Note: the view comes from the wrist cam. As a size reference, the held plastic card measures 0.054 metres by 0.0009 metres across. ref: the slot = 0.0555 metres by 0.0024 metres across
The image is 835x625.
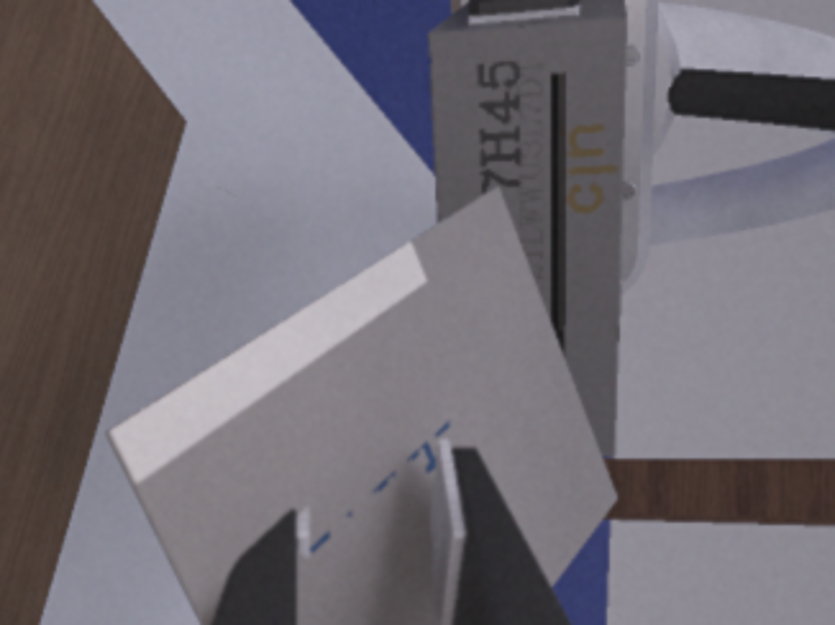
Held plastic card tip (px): (558, 348)
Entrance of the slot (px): (558, 246)
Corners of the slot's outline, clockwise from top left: (550, 73), (566, 72), (565, 399), (551, 398)
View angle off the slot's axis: 16.3°
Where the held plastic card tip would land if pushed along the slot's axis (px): (562, 311)
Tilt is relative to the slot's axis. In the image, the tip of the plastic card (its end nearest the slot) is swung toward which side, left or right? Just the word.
right
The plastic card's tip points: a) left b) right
b
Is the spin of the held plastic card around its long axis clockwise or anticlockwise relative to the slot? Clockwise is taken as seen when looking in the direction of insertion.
Anticlockwise
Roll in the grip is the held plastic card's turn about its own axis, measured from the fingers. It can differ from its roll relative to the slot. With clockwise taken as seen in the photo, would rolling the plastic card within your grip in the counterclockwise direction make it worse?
Yes
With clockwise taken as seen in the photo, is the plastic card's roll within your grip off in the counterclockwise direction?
Yes
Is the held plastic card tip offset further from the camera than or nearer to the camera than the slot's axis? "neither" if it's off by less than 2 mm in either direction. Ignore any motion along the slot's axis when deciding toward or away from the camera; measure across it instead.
Further
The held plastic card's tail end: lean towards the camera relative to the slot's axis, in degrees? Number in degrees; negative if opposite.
-4.3
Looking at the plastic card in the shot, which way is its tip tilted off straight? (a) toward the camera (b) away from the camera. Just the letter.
a
